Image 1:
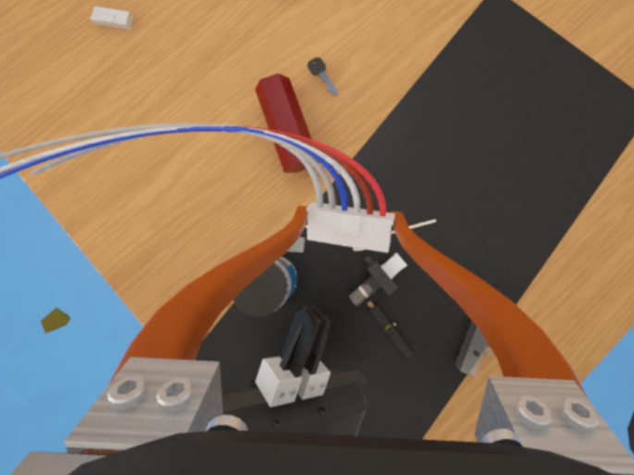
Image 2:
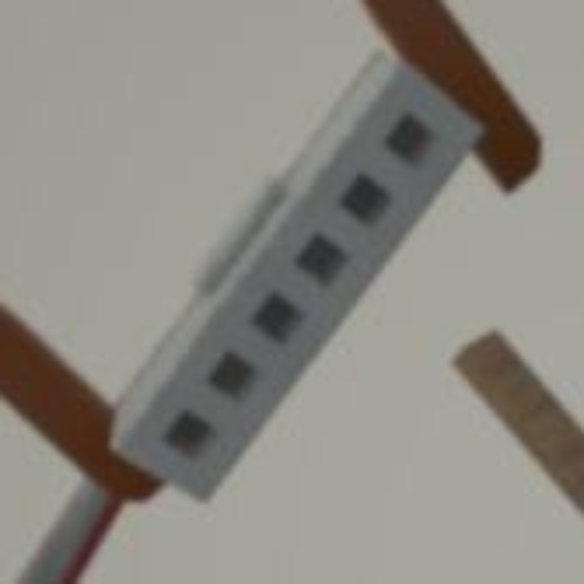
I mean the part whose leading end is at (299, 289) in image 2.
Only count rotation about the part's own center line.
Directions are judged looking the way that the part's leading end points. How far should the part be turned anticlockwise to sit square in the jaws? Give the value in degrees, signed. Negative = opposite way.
12
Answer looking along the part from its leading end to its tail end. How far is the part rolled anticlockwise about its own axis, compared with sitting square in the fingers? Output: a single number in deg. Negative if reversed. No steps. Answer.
12
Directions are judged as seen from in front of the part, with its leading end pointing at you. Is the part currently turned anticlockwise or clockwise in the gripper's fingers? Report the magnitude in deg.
12 deg anticlockwise
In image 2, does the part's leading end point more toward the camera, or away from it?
Toward
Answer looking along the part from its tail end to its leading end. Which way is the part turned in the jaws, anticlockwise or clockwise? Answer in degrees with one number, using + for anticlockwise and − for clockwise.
-12
